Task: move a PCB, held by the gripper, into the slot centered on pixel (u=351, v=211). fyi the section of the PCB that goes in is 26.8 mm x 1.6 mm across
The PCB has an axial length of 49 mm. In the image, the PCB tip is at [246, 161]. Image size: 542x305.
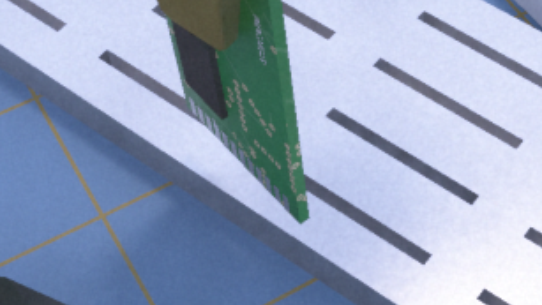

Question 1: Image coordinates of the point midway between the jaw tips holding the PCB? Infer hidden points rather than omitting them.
[217, 15]
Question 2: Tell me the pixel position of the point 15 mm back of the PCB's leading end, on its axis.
[233, 95]
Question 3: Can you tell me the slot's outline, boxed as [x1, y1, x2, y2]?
[274, 160, 432, 265]
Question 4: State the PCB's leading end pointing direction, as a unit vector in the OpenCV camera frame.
[0.02, 0.62, 0.78]
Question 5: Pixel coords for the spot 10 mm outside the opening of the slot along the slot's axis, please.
[351, 174]
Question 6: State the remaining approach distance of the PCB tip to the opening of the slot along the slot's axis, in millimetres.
10.5 mm
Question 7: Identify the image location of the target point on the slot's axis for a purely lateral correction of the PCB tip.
[351, 172]
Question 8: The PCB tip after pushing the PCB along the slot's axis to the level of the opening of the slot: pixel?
[251, 201]
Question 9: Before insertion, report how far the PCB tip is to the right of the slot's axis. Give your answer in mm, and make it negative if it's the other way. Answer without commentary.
-14.6
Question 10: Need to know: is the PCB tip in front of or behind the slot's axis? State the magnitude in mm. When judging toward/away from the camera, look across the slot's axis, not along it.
behind, 3.0 mm
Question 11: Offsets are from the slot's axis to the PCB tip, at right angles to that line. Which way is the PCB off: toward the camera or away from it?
Away from the camera, 3.0 mm.
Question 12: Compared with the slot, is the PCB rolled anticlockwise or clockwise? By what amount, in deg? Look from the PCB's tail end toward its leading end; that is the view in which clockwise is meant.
clockwise, 14 degrees
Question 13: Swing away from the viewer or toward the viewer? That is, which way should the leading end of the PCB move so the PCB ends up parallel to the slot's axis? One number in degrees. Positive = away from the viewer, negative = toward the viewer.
2
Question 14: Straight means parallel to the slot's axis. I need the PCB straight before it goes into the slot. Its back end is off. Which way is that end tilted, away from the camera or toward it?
Away from the camera.
